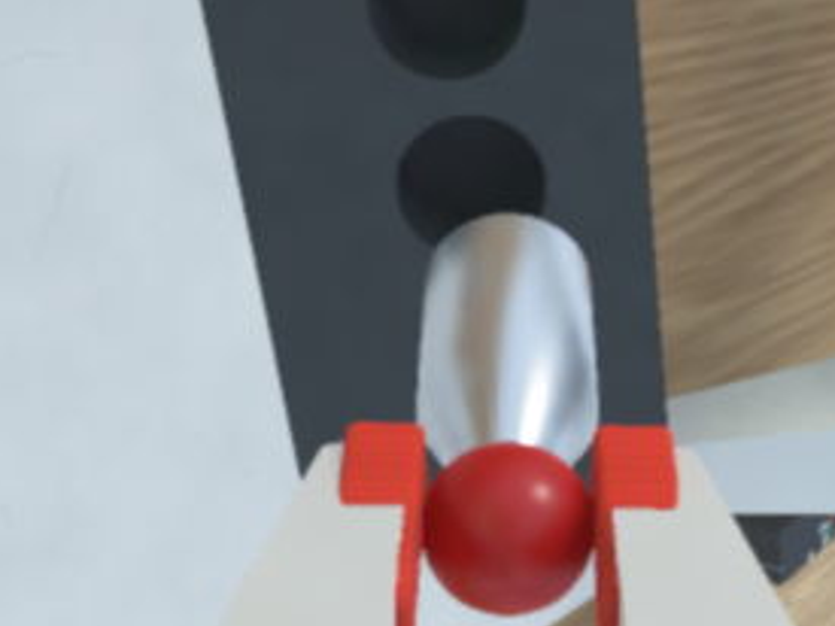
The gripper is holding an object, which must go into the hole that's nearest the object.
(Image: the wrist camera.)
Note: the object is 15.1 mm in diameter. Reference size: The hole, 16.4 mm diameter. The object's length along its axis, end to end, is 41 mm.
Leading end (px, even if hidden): (507, 282)
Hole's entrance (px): (471, 188)
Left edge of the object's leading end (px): (431, 280)
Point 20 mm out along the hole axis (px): (466, 267)
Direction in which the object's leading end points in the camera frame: [0.01, -0.64, 0.76]
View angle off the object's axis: 33°
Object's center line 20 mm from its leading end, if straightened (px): (505, 388)
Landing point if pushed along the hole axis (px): (509, 159)

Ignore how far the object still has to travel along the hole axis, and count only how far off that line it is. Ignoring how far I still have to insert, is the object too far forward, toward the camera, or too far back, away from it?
It's too far forward.

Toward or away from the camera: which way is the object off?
Toward the camera

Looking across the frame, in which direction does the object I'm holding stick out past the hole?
To the right.

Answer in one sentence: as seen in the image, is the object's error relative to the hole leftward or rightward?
Its error is rightward.

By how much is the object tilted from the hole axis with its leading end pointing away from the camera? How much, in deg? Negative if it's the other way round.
-7

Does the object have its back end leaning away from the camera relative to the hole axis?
Yes
